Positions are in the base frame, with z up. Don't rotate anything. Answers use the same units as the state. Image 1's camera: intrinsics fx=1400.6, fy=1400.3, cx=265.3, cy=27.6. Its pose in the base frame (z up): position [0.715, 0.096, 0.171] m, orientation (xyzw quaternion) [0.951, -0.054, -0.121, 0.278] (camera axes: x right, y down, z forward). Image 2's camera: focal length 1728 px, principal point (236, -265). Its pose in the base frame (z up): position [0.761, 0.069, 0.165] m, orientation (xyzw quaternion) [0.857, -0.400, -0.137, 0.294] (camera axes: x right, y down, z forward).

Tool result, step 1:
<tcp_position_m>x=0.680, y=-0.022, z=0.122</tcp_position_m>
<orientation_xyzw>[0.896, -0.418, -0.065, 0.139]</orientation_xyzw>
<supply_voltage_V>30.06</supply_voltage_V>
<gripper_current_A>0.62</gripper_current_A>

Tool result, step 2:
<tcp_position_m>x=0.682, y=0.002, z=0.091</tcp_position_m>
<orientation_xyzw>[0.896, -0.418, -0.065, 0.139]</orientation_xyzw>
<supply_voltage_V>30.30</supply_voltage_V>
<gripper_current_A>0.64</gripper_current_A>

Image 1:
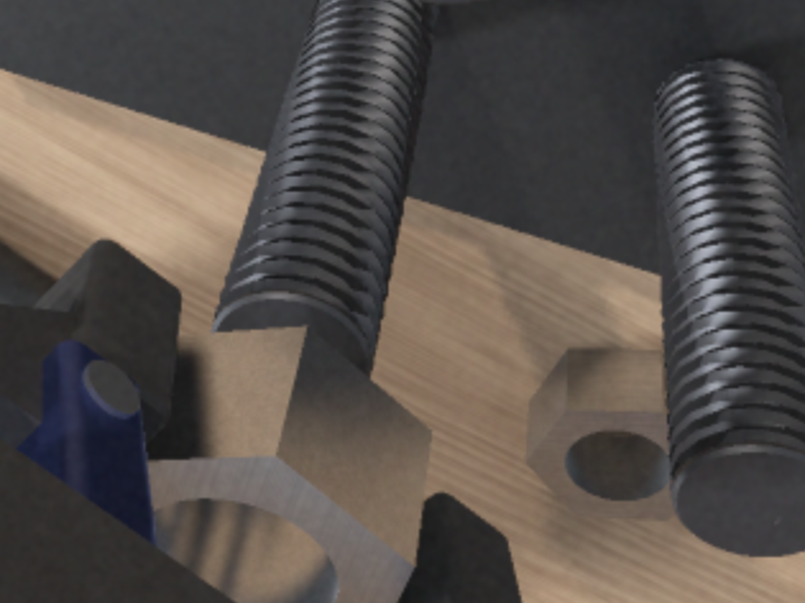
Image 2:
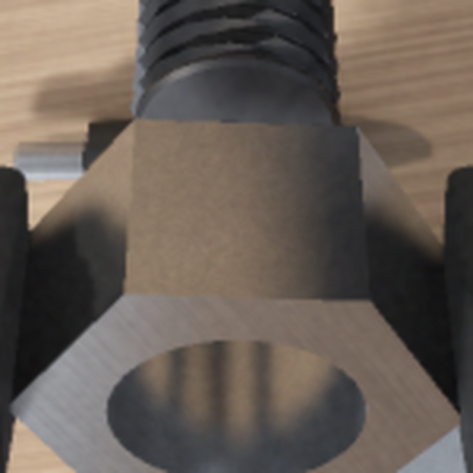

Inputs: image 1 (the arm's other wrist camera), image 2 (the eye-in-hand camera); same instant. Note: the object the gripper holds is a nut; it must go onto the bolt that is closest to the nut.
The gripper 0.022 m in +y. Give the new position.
x=0.682, y=0.024, z=0.091
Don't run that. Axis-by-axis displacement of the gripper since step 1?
x=0.002, y=0.024, z=-0.031
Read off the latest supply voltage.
30.30 V
